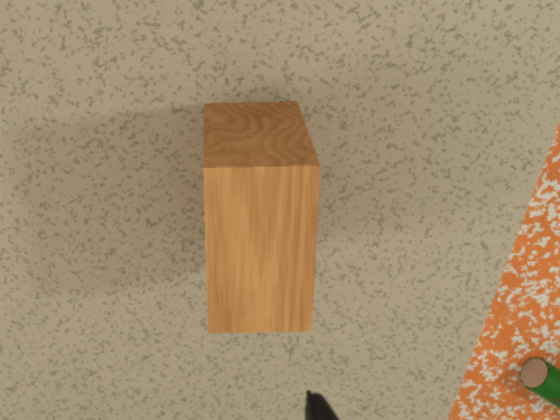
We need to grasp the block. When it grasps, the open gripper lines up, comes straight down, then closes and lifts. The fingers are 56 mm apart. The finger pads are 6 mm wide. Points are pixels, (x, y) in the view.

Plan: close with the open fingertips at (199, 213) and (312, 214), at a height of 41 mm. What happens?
It's held firmly, and lifts cleanly.
